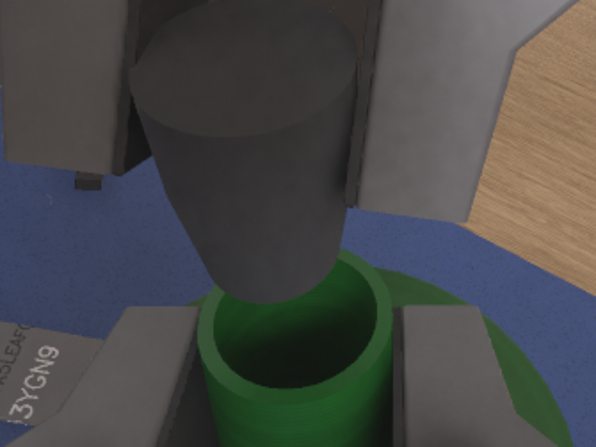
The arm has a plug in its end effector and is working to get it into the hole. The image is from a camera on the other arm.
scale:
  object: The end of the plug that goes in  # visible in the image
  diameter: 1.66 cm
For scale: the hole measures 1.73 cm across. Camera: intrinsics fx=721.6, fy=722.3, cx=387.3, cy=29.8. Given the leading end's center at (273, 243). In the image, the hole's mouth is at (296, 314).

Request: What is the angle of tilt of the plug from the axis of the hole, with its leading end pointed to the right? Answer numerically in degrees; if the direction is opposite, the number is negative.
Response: 1
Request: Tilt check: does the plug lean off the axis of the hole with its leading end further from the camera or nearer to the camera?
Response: Further
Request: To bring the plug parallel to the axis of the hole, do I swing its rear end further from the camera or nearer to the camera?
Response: Further
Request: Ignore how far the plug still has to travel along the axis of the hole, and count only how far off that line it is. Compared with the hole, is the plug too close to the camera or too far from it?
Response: Too close
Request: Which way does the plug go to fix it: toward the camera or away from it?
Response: Away from the camera, 1 mm.
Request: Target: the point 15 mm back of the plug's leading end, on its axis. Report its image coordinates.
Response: (256, 131)
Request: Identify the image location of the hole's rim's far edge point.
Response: (288, 253)
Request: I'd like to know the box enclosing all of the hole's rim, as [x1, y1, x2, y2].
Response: [213, 253, 376, 388]
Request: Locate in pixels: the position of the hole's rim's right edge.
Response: (375, 299)
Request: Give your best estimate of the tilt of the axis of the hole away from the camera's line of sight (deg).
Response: 40
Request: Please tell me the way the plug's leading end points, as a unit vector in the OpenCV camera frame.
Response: [0.00, 0.81, 0.59]
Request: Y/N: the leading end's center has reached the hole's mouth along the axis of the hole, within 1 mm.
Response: No
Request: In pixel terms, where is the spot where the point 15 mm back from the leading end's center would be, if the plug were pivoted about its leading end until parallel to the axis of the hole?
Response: (258, 117)
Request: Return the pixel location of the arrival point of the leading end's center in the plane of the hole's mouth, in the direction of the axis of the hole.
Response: (282, 321)
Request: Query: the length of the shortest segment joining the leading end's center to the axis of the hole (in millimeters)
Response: 2
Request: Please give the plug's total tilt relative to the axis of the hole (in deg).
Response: 7
